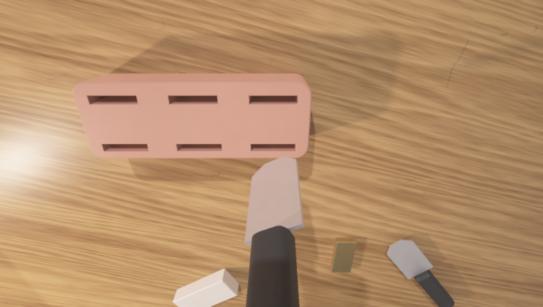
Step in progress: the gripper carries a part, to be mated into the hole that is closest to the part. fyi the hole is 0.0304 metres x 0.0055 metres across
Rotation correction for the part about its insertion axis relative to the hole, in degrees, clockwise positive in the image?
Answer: +28

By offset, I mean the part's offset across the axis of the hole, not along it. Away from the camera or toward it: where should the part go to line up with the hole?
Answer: Away from it

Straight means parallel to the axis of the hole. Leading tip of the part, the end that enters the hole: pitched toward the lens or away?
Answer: Toward the lens

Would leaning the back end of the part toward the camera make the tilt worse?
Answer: No
